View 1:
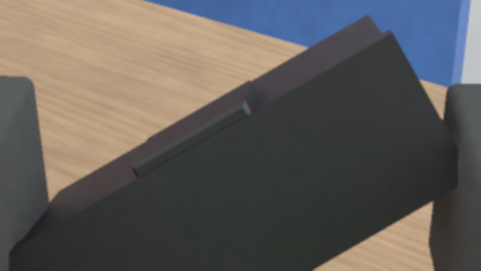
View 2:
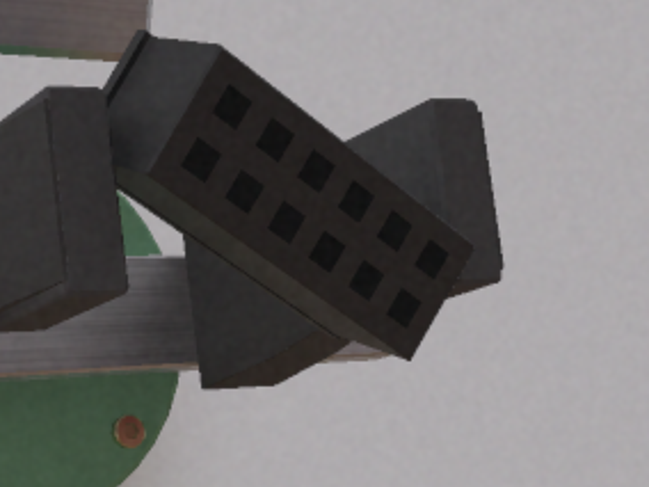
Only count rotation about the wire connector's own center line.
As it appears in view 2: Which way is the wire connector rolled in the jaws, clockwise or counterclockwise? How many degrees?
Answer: clockwise, 31 degrees
